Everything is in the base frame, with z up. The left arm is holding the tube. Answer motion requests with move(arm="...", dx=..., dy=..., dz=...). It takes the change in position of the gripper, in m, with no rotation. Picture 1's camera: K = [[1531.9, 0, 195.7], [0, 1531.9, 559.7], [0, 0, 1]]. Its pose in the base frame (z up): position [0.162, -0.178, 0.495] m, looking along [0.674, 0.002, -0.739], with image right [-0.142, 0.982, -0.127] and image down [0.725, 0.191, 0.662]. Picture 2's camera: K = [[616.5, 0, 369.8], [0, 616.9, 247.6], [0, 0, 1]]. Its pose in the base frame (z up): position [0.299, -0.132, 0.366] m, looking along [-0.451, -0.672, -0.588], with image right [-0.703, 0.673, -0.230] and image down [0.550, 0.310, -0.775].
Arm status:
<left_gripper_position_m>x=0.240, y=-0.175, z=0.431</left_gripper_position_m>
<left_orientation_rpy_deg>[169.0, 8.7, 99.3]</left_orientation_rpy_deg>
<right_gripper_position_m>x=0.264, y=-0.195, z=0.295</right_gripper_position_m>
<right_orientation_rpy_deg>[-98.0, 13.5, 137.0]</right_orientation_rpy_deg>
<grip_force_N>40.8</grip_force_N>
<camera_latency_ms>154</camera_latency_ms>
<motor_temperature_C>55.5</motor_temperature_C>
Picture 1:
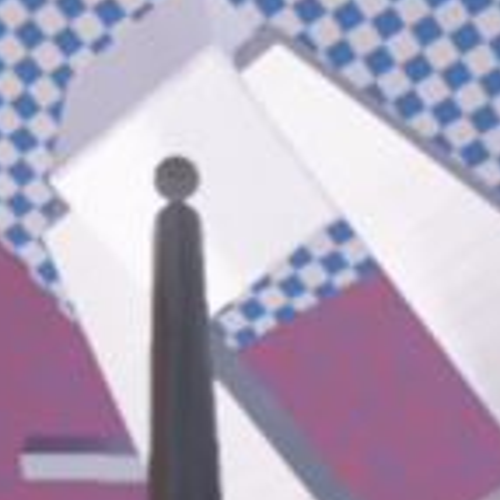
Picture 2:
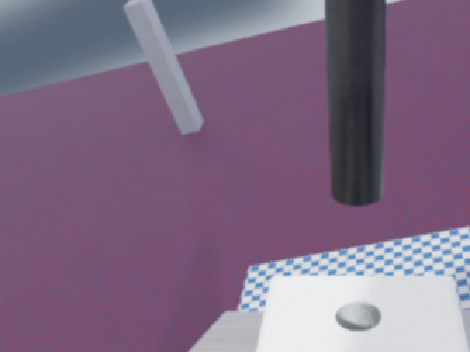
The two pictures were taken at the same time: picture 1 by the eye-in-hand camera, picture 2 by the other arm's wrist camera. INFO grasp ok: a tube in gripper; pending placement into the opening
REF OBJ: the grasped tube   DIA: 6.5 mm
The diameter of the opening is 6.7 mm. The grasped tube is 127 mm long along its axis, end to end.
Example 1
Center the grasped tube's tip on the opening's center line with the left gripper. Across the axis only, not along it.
move(arm="left", dx=0.000, dy=0.000, dz=0.000)
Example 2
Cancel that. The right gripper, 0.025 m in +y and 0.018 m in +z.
move(arm="right", dx=0.000, dy=0.025, dz=0.018)
